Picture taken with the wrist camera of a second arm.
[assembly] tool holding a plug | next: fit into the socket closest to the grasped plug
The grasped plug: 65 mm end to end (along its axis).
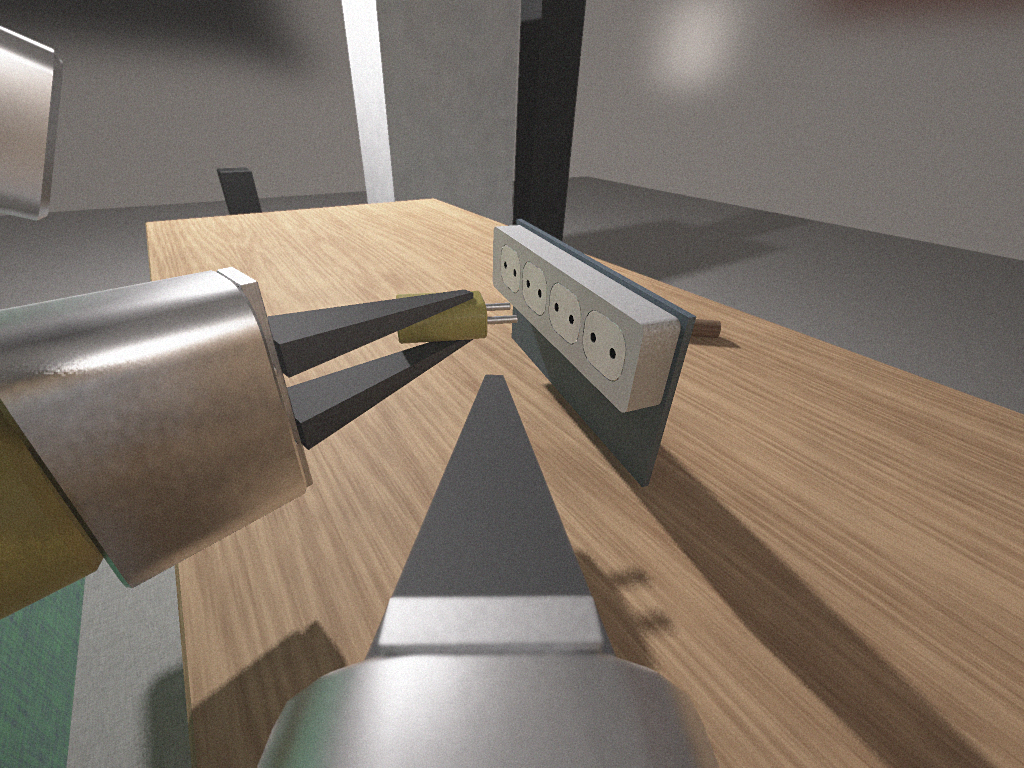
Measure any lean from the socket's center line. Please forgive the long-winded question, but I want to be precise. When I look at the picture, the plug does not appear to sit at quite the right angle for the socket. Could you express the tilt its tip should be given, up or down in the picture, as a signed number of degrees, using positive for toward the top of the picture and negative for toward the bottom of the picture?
+4°
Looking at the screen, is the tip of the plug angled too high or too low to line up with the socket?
Too low
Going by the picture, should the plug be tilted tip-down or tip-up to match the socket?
tip-up
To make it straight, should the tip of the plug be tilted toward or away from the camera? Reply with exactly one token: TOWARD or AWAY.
AWAY
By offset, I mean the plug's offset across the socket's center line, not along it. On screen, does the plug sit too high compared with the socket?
Yes
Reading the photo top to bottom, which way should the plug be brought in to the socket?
Toward the bottom
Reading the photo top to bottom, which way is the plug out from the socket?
Toward the top
